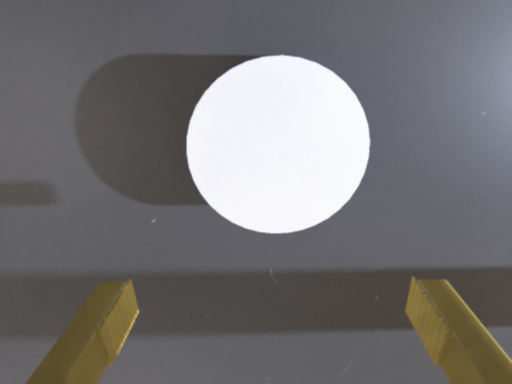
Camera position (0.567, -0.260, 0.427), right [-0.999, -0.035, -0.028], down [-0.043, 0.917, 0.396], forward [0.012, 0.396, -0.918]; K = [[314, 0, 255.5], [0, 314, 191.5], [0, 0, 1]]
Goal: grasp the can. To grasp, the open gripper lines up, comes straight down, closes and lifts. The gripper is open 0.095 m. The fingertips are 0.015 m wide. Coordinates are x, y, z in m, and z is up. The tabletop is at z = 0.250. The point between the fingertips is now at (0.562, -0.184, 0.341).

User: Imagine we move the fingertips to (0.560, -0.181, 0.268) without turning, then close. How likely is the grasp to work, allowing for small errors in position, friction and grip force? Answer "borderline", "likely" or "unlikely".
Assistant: unlikely

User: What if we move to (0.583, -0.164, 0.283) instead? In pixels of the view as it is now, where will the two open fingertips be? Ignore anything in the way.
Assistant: (143, 247) and (317, 245)

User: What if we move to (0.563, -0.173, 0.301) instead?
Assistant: (167, 255) and (366, 254)

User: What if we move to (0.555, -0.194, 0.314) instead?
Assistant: (174, 233) and (405, 230)

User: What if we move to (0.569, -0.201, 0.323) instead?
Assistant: (132, 226) and (381, 223)
